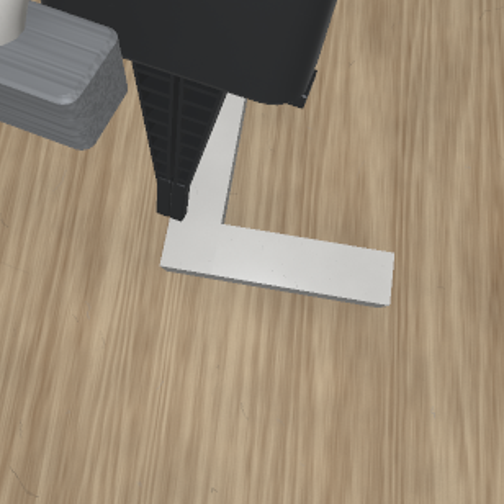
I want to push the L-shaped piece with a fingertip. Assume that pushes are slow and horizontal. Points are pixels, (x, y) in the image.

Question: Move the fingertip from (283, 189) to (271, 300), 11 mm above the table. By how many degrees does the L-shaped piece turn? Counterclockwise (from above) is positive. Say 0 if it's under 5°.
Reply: -17

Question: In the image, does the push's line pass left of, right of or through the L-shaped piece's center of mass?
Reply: Right of it

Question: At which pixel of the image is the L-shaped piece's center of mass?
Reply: (248, 217)
